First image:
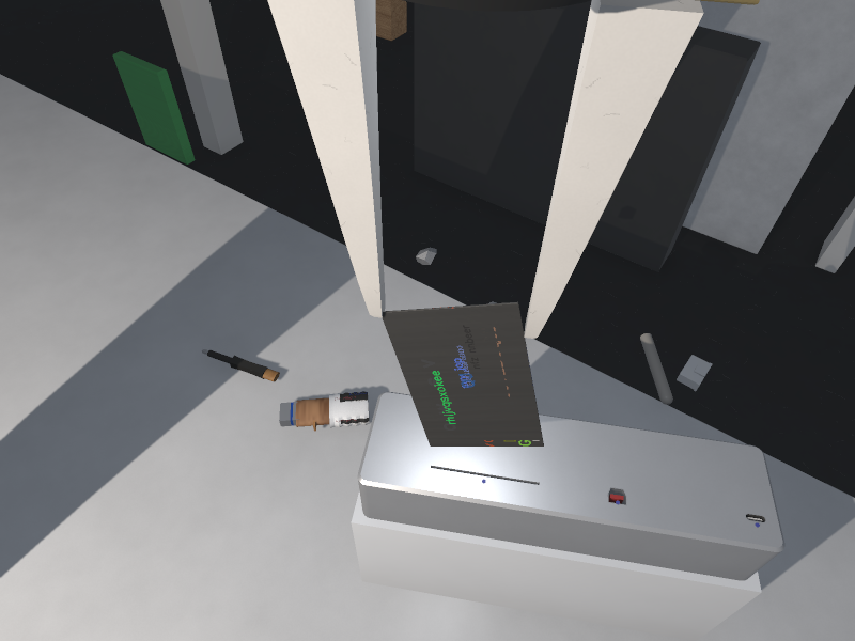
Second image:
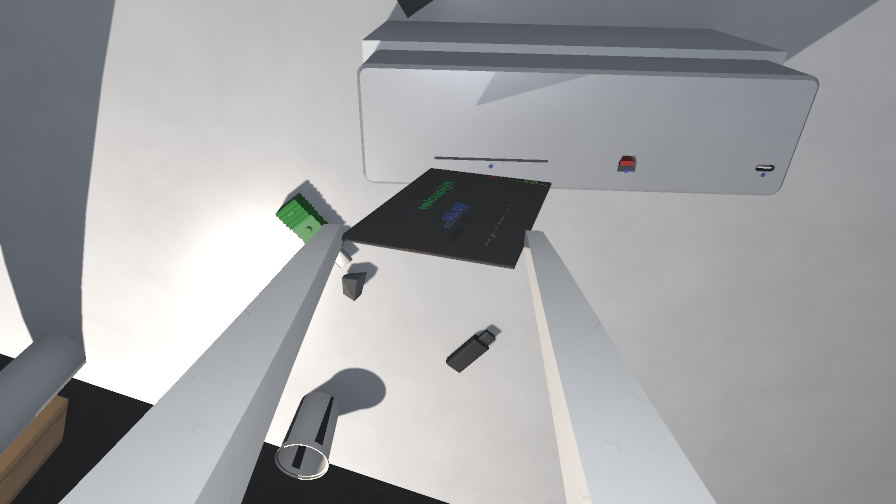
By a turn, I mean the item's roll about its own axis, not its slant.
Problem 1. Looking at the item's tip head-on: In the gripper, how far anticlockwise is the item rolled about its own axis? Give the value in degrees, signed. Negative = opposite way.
1
